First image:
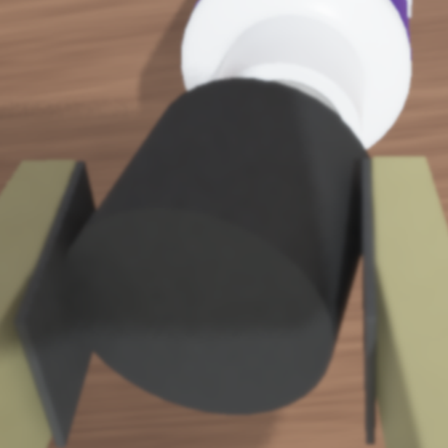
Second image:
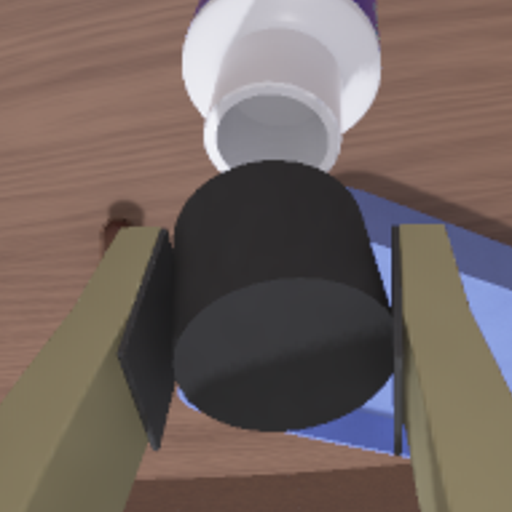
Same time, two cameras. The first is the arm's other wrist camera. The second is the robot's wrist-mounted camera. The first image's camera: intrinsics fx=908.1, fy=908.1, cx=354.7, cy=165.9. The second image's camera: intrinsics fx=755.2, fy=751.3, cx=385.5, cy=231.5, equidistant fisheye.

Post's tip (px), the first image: (282, 137)
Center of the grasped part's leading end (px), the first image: (262, 177)
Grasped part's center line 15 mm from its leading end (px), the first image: (226, 254)
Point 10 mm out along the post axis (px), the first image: (274, 172)
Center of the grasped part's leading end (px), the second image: (269, 239)
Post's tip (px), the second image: (272, 141)
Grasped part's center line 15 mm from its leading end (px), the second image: (279, 307)
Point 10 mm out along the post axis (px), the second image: (267, 179)
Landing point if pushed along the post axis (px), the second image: (276, 163)
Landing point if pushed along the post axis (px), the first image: (278, 108)
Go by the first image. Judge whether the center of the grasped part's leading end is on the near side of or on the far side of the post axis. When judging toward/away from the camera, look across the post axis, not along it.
Near side
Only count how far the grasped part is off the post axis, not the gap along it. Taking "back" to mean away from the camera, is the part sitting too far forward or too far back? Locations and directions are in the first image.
too far forward
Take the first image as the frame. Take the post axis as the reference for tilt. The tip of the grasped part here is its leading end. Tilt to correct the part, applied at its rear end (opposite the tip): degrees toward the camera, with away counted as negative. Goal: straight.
7°
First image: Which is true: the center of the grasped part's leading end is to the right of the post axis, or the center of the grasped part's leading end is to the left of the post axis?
Left
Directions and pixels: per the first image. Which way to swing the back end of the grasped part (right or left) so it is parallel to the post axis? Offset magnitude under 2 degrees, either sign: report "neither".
Right
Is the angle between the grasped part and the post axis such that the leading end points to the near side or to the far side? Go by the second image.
Far side
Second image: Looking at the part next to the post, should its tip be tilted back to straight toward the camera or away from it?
Its tip should be tilted back toward the camera.
